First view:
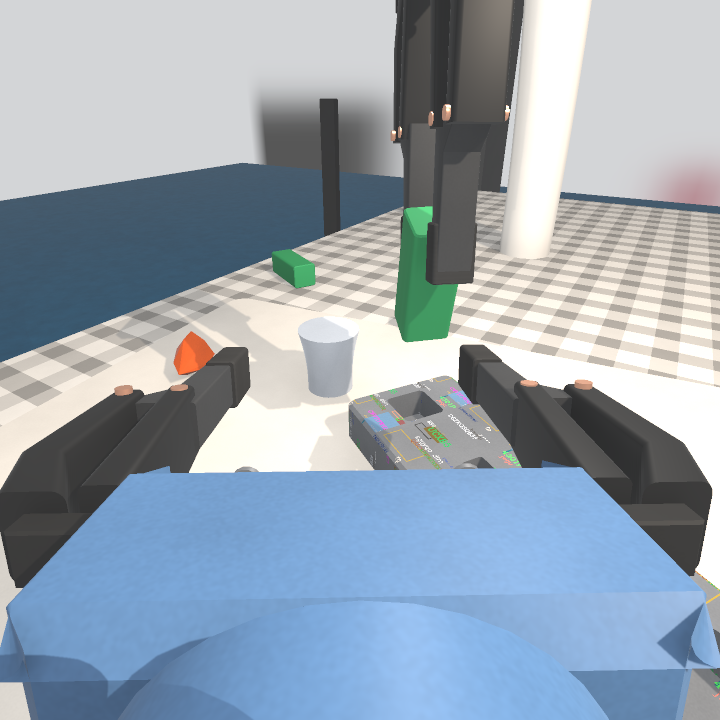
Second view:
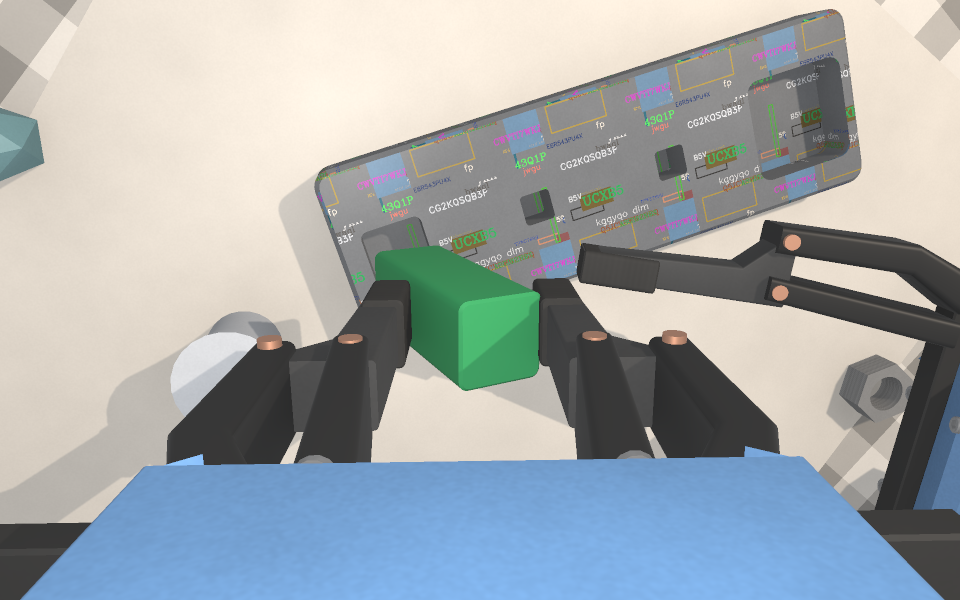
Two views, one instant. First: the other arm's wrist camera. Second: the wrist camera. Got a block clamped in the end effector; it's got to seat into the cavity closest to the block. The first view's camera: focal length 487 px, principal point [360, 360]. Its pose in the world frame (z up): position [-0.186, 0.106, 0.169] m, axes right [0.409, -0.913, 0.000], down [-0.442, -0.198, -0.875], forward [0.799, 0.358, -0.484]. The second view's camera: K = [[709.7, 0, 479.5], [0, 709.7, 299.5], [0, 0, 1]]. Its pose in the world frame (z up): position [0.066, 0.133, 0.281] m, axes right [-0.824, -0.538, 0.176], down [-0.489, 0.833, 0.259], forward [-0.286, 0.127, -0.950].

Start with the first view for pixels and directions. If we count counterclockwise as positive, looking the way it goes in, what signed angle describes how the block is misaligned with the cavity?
-16°
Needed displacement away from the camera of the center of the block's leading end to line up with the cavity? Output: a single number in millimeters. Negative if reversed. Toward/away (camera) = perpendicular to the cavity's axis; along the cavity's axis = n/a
-0.1
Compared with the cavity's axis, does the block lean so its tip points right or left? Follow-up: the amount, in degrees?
left, 3°
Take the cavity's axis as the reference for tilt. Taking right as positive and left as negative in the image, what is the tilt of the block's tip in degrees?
-3°
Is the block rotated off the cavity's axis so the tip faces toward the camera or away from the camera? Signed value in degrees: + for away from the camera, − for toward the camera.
17
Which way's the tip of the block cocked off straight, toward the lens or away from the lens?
Away
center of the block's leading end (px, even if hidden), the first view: [420, 325]
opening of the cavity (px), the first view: [414, 405]
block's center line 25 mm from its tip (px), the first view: [426, 285]
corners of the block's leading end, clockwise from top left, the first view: [395, 313], [435, 310], [446, 338], [404, 342]
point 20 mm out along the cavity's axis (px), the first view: [416, 373]
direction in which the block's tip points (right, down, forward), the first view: [-0.02, 0.69, 0.72]
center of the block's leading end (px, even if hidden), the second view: [409, 283]
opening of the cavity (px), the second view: [399, 253]
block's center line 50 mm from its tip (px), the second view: [486, 331]
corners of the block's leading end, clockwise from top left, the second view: [376, 253], [440, 246], [440, 310], [378, 320]
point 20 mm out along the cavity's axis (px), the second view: [403, 265]
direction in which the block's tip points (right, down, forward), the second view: [-0.46, -0.26, 0.85]
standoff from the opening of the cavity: 47.0 mm
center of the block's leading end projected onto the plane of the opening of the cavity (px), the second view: [399, 253]
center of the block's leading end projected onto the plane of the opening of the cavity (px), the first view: [415, 405]
